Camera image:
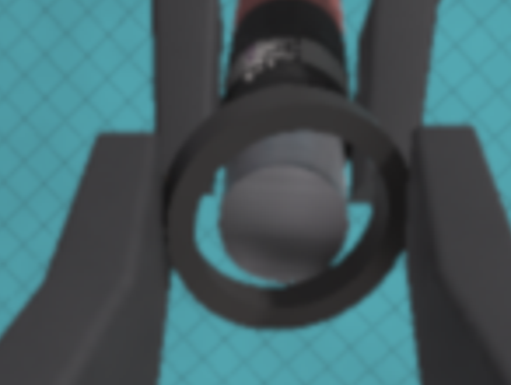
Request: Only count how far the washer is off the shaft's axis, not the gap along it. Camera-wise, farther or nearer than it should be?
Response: Nearer
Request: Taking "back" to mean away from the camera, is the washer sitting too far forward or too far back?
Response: too far forward
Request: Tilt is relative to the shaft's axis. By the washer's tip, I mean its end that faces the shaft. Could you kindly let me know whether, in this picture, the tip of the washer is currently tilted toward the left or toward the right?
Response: The tip is tilted toward the left.
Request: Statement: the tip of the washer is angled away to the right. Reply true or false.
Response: false
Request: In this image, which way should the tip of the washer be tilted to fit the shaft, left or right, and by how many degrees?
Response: Right, 14 degrees
